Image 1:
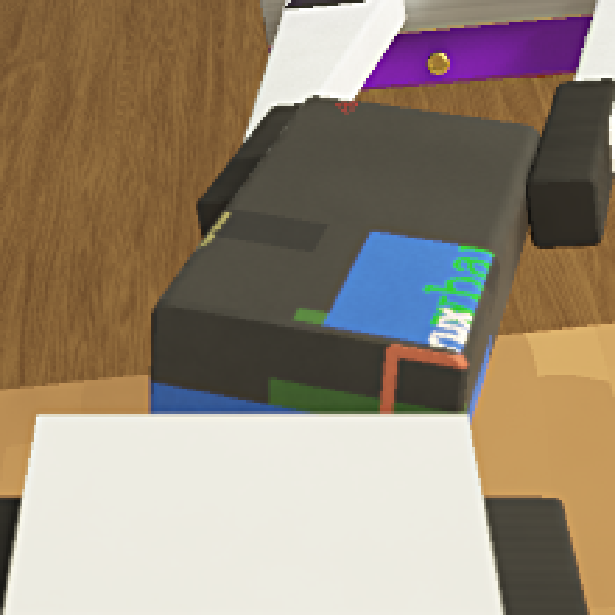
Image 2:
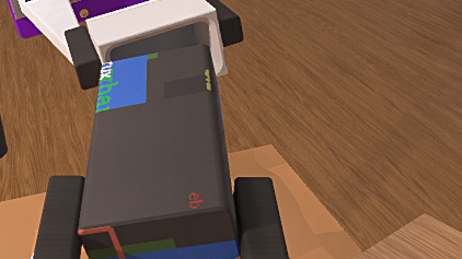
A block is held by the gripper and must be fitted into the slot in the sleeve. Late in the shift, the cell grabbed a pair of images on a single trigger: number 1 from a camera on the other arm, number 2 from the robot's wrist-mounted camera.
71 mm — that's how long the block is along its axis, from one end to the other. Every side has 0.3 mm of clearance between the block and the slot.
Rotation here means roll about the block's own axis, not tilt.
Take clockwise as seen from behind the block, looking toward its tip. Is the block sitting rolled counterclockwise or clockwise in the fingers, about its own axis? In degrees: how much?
13.1 degrees counterclockwise

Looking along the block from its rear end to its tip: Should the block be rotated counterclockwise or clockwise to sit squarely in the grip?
clockwise

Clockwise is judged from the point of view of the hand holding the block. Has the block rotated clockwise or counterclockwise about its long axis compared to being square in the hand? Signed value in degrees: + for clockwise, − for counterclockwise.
-13.1
